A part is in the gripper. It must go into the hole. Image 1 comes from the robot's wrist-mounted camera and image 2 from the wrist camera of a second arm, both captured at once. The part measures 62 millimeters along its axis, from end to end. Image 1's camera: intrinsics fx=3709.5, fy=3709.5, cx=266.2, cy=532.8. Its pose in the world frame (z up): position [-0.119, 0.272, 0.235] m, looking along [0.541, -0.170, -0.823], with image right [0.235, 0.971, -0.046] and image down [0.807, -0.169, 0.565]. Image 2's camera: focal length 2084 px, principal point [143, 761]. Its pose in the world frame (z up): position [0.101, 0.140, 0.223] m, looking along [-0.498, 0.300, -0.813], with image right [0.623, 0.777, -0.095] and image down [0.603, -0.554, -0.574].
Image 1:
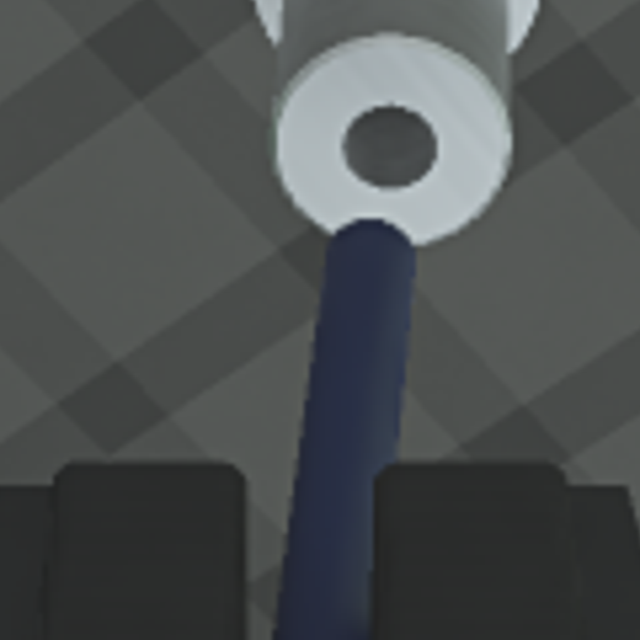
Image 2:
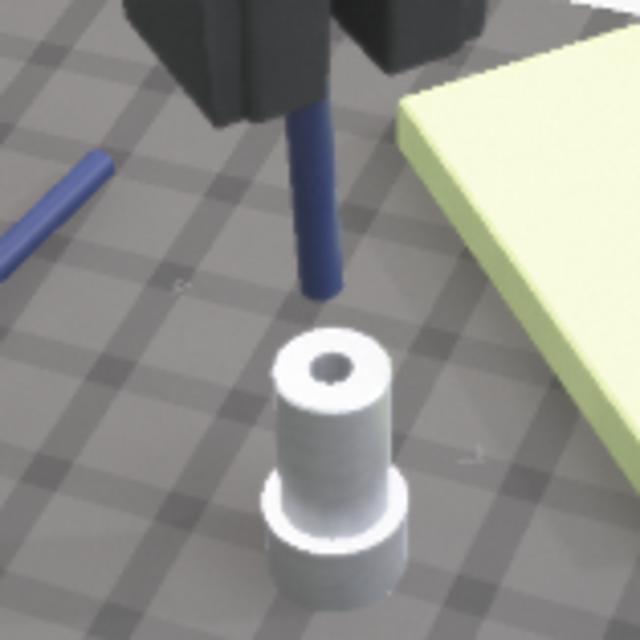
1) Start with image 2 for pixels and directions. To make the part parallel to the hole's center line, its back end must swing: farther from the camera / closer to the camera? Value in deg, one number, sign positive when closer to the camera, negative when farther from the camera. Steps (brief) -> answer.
If it were straight, the part would be seen about 48° from end-on
It's seen about 47° from end-on
Its back end leans 48 - 47 = 1° closer to the camera, so its tip points farther from the camera
Answer: -1
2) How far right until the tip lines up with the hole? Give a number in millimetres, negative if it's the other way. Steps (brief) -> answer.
Tip at [321, 285], hole at [330, 368]
Gap along the axis ≈ 12.0 mm
Pushed straight in, it lands at [324, 369]
Its miss has a component of 6.8 px left
Scale that way ≈ 9.17 px/mm
Offset = 6.8 / 9.17 = 0.7 mm
Answer: 0.7
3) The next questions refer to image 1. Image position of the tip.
[370, 257]
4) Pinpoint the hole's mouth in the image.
[389, 147]
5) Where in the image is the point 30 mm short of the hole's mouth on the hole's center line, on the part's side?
[378, 454]
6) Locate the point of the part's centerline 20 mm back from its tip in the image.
[345, 474]
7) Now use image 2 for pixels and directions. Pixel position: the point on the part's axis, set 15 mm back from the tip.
[312, 172]
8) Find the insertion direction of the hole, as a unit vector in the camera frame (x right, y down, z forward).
[0.09, 0.57, 0.81]
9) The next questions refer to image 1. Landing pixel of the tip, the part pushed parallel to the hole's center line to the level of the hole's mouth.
[376, 144]
